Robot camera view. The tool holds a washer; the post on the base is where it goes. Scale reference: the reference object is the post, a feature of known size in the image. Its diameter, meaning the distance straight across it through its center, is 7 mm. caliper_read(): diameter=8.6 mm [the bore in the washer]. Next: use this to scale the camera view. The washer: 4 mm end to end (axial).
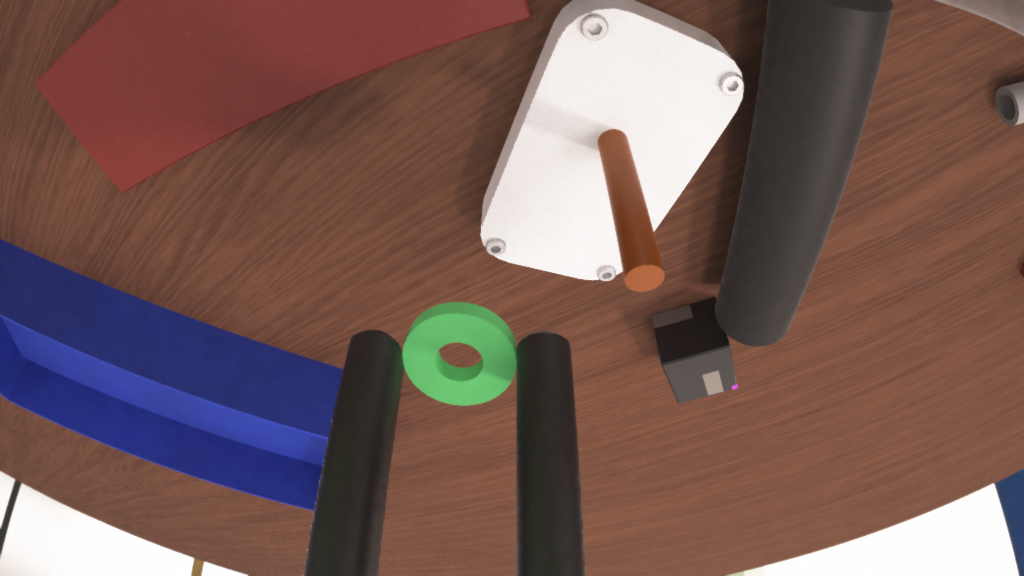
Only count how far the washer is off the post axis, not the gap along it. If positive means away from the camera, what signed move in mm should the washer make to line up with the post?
-11.4 mm
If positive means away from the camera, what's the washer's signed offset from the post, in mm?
+11.4 mm
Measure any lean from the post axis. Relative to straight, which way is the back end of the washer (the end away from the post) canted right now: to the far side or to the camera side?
Camera side
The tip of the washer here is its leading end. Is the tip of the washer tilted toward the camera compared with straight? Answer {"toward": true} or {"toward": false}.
{"toward": false}
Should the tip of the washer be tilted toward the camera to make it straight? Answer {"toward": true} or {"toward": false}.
{"toward": true}
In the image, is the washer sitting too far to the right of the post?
No
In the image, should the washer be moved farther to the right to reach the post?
Yes
